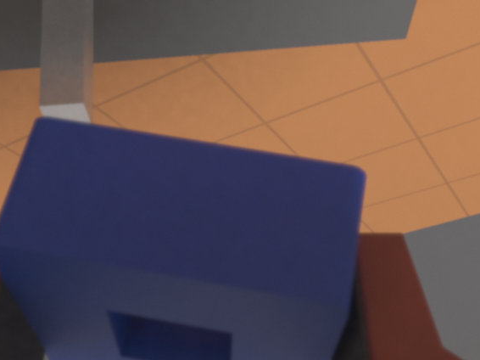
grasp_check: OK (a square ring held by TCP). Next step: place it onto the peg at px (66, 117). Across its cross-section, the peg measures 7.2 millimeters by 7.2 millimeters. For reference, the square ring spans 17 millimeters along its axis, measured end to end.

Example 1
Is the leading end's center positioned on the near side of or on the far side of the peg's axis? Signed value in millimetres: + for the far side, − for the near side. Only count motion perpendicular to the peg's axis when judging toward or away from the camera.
-16.2

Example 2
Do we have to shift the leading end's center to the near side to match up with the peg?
no

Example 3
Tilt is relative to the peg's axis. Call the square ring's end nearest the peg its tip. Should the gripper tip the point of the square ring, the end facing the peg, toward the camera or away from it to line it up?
Toward the camera

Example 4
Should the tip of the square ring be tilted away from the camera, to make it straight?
No

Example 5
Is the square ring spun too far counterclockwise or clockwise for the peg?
Clockwise

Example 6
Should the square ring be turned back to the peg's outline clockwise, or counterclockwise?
counterclockwise

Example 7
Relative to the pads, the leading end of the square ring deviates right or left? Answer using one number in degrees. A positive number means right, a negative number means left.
11

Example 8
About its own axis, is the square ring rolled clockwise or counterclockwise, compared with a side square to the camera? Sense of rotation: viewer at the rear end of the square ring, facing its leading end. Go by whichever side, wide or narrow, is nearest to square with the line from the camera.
counterclockwise

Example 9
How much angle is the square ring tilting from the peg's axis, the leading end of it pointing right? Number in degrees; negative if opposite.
15

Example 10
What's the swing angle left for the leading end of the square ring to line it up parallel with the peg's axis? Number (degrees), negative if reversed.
15
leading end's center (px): (200, 228)
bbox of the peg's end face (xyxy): [38, 103, 92, 131]
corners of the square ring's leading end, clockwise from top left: (31, 111), (370, 165), (323, 313), (85, 271)
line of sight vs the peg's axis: 56°
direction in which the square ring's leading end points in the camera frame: [0.20, -0.89, 0.41]
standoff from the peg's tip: 27.9 mm
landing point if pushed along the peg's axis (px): (192, 56)
